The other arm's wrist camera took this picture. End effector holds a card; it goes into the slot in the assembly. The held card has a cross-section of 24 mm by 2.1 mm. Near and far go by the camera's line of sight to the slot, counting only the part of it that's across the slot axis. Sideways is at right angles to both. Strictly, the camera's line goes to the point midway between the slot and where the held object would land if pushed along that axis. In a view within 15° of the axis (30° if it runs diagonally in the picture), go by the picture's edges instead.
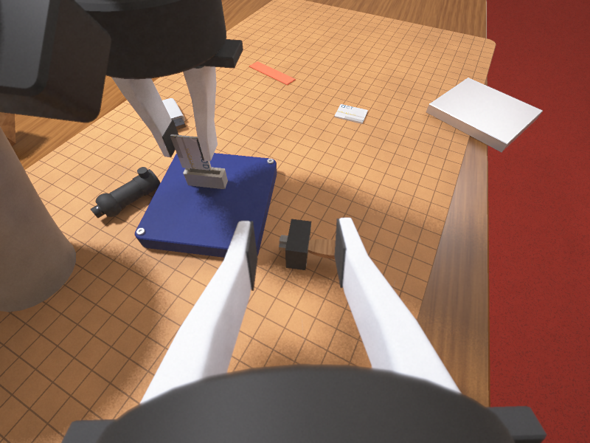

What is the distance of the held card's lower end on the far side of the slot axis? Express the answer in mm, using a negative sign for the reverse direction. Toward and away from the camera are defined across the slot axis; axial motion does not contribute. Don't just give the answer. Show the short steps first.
Bottom at (197, 168), slot at (204, 171)
Gap along the axis ≈ 1.3 mm
Pushed straight in, it lands at (197, 169)
Its miss has a component of 3.3 px further from the camera
Scale that way ≈ 0.85 px/mm
Offset = 3.3 / 0.85 = 3.9 mm
=> 3.9
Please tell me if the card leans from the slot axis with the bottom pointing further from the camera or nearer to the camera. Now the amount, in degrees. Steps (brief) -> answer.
Bottom at (197, 168)
30 mm back along its center line: (187, 138)
If it were straight, that would be at (187, 138)
The difference has a component of 0.0 px nearer to the camera
At about 0.86 px/mm, that's 0.0 / 0.86 = 0.0 mm
Its top leans asin(0.0 / 30) = 0° that way
=> 0 deg
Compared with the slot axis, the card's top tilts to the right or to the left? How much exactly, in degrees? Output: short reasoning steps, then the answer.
Bottom at (197, 168)
30 mm back along its center line: (187, 138)
If it were straight, that would be at (187, 138)
The difference has a component of 0.0 px to the right
At about 1.4 px/mm, that's 0.0 / 1.4 = 0.0 mm
Its top leans asin(0.0 / 30) = 0° that way
=> 0 deg
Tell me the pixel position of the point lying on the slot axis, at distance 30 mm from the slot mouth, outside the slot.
(194, 141)
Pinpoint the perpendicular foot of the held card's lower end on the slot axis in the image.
(203, 169)
